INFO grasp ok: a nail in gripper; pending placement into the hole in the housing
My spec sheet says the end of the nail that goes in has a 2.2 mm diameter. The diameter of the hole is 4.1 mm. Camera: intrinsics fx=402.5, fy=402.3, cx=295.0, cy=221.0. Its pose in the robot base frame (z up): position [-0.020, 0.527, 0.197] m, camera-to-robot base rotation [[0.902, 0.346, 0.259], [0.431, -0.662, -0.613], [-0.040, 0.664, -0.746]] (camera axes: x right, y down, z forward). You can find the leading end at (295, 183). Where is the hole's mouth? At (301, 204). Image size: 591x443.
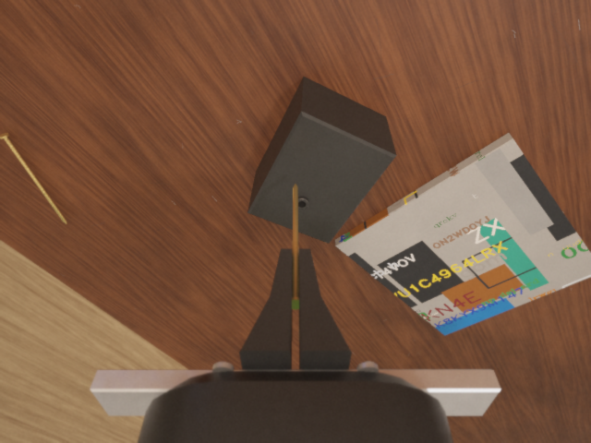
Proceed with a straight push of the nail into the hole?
Not yet. Tilt the nail's tail end 2° left and 2° away from the camera, pivoting on its leading end. Move the nail 3.6 mm right and 20.3 mm away from the camera. Then slide it straight in.
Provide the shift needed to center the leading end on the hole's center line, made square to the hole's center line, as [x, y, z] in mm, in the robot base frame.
[11.3, -17.2, 0.0]
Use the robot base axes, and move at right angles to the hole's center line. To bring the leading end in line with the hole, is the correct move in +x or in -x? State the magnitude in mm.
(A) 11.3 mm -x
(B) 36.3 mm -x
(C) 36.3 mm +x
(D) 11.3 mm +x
D
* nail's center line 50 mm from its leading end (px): (295, 264)
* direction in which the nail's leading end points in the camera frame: [0.00, -0.63, 0.77]
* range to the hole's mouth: 20.1 cm
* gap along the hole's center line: 10.5 mm
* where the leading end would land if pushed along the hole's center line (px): (296, 170)
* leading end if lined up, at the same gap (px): (301, 218)
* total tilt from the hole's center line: 3°
